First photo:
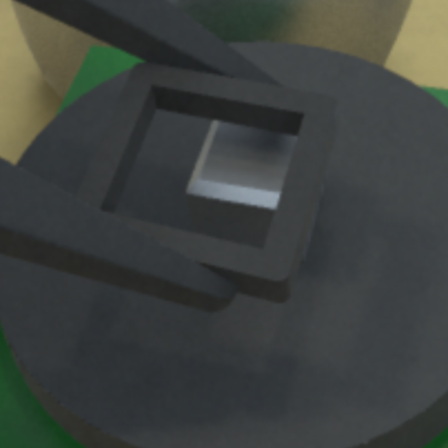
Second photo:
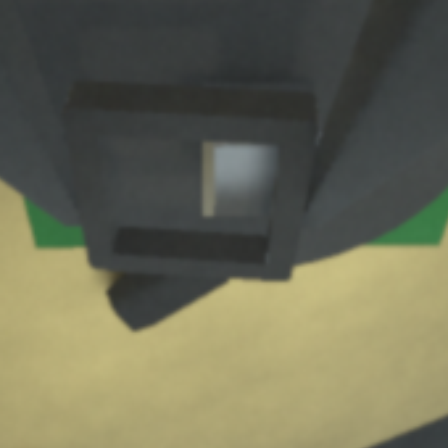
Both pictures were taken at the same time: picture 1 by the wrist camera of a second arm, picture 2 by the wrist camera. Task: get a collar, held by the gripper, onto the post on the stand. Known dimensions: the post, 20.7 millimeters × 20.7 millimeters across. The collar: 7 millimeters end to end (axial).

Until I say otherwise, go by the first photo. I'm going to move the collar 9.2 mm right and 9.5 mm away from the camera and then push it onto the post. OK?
No. Tilt the collar's tail end 5° away from the camera, pivoting on its leading end. Then make that move, and slide it straight on.
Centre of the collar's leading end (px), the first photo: (207, 185)
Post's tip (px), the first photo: (254, 152)
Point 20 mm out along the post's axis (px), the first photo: (243, 75)
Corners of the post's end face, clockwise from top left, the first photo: (222, 113), (309, 125), (288, 194), (197, 179)
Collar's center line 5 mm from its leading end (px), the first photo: (204, 168)
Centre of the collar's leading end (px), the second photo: (192, 176)
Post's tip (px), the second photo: (260, 182)
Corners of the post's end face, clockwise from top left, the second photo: (215, 146), (311, 146), (301, 215), (213, 216)
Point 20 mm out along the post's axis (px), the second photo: (267, 263)
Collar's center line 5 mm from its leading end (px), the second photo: (190, 196)
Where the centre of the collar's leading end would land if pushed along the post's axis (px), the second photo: (192, 162)
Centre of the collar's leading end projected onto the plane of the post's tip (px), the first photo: (209, 199)

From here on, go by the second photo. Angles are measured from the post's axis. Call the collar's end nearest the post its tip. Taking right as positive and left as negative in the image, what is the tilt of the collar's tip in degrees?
5°

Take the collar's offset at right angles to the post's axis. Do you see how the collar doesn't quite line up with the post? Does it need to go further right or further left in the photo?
It needs to go further right.
